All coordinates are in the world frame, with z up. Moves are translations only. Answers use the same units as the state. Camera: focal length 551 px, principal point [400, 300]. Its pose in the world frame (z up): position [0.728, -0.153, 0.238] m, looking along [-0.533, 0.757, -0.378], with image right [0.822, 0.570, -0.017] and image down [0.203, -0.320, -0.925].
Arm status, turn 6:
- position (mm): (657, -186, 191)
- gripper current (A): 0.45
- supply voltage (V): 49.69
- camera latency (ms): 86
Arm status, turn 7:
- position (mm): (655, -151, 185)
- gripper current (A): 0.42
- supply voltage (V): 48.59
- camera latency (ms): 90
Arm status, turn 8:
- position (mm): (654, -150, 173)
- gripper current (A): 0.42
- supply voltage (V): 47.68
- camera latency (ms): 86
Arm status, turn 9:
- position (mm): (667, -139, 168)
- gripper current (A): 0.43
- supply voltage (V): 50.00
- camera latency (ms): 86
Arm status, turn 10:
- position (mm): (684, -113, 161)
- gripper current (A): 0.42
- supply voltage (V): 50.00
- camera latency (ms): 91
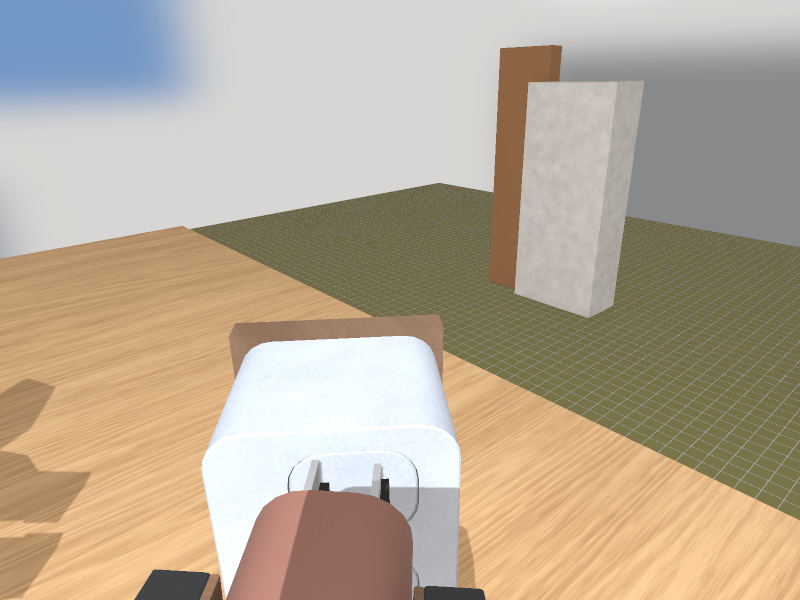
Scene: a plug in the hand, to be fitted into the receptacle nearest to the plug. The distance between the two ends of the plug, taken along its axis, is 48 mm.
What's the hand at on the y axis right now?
-113

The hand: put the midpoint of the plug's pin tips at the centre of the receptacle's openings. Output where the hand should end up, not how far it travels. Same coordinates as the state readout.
(684, -111, 154)

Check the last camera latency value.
91 ms

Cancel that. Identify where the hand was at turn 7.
(655, -151, 185)
